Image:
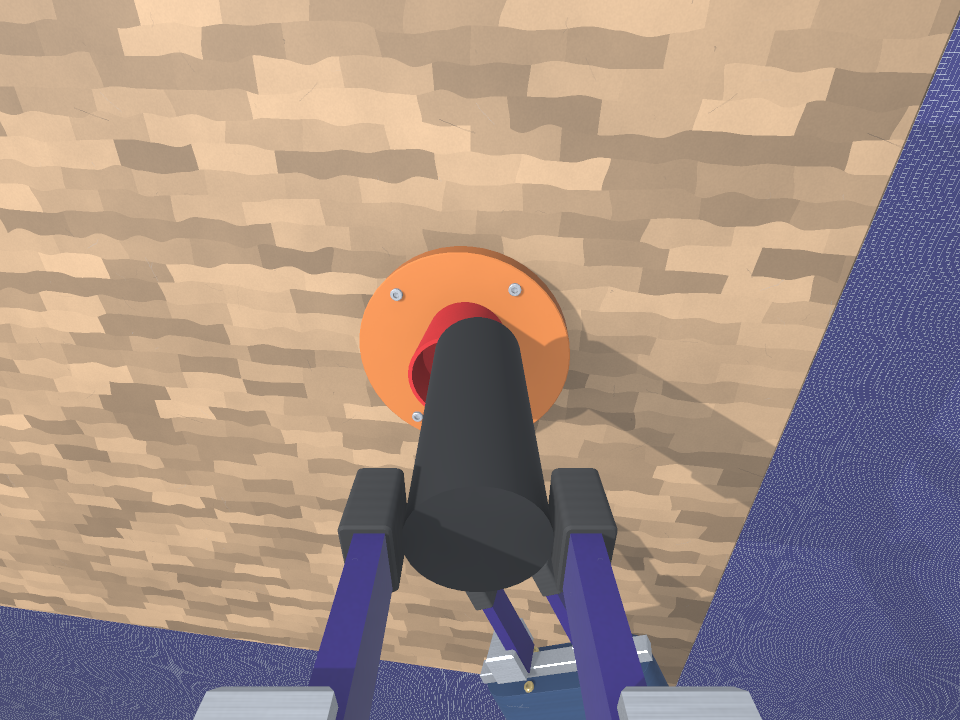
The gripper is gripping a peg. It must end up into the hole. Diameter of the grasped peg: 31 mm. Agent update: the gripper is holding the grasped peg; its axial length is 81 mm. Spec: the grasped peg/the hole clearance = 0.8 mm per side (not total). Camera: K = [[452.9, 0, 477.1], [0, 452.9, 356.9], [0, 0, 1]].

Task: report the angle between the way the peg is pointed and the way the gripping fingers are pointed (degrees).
0
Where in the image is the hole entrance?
(454, 379)
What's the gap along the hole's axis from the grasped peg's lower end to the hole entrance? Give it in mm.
2.0 mm
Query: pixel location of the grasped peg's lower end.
(477, 356)
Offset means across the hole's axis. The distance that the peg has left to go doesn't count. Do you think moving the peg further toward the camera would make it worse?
Yes
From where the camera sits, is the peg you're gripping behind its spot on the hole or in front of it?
In front
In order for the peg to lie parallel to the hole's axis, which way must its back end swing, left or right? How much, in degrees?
7° left
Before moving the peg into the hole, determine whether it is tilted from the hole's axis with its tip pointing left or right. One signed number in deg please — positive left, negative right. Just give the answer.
7
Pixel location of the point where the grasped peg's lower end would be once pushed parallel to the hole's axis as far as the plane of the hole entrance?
(478, 354)
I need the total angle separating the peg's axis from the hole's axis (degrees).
7
